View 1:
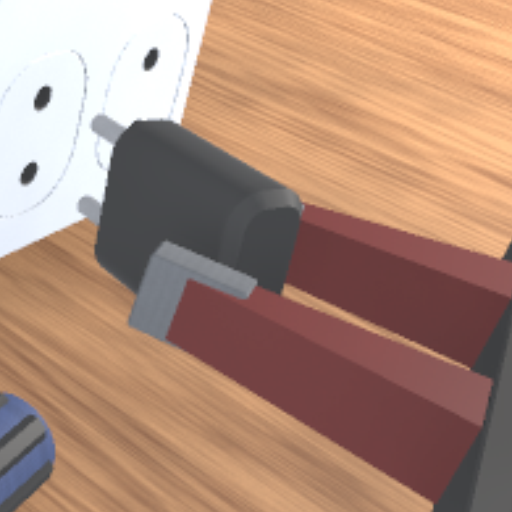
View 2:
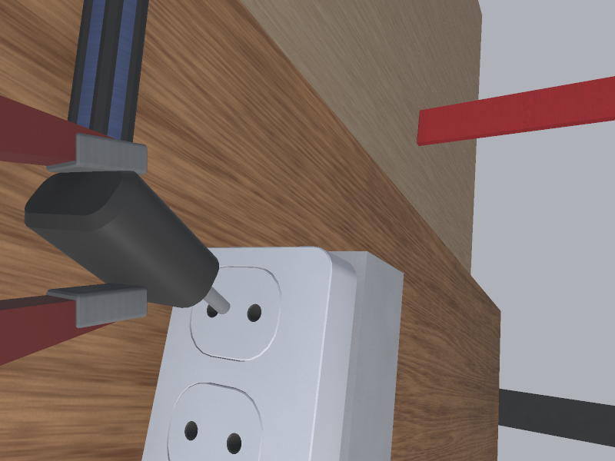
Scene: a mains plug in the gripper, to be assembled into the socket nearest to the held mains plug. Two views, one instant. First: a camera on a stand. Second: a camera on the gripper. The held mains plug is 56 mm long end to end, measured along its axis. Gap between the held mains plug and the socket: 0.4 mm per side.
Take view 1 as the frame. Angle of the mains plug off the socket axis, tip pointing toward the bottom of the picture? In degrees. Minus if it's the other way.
-5
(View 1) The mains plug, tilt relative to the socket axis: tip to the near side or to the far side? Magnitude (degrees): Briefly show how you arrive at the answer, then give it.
If it were straight, the mains plug would be seen about 61° from end-on
It's seen about 42° from end-on
Its back end leans 61 - 42 = 19° to the near side, so its tip points to the far side
Answer: Far side, 19°
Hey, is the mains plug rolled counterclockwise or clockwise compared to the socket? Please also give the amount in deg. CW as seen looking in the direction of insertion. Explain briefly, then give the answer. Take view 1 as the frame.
Across its tip, its midline runs from [82, 211] to [99, 113]
Matched to the socket, that would run from [84, 211] to [97, 113]
So it's rolled about 2° clockwise
Answer: Clockwise, 2°
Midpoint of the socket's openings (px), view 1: [35, 136]
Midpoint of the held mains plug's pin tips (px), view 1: [90, 163]
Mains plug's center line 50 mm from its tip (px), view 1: [239, 266]
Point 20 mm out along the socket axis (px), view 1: [106, 172]
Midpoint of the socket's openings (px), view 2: [232, 311]
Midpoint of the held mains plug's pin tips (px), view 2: [201, 304]
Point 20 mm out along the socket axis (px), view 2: [191, 302]
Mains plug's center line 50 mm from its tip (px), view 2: [89, 207]
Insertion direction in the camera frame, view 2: [0.51, 0.28, 0.81]
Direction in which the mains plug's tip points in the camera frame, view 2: [0.36, 0.59, 0.72]
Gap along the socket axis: 15.7 mm
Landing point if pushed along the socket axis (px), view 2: [233, 311]
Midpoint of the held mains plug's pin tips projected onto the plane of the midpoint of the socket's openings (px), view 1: [36, 136]
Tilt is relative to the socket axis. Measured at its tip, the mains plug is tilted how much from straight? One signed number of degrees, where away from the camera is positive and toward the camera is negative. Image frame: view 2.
+4°
